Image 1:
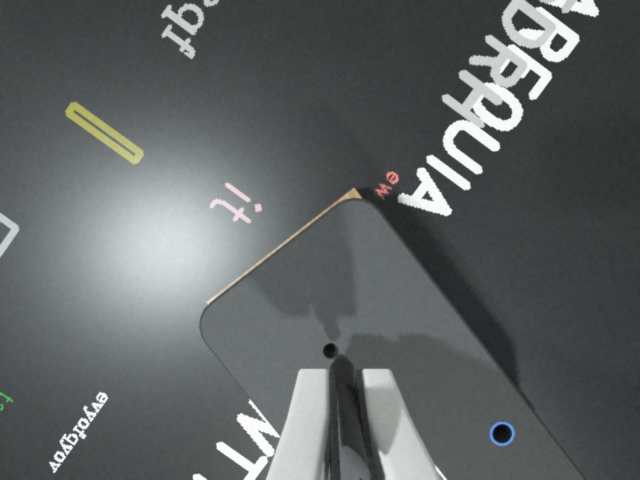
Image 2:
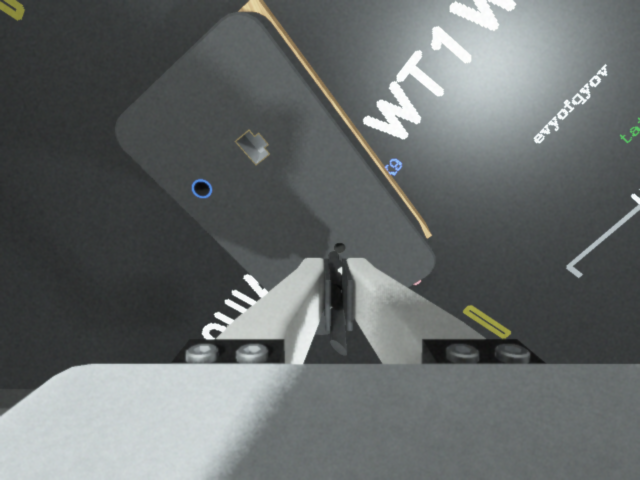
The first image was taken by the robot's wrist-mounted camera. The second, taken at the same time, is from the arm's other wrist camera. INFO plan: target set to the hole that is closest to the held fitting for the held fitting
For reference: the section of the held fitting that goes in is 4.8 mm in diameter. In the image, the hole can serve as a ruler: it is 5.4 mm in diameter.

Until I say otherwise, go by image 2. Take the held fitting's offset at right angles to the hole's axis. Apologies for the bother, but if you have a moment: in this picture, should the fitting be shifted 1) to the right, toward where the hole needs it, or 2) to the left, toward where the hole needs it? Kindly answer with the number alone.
1

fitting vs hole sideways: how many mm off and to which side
3.0 mm, left

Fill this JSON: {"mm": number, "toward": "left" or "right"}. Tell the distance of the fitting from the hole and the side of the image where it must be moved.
{"mm": 3.0, "toward": "right"}

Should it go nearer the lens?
No

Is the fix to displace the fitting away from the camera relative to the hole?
Yes

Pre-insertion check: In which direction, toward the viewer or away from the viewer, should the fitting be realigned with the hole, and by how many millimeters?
Away from the viewer, 1.0 mm
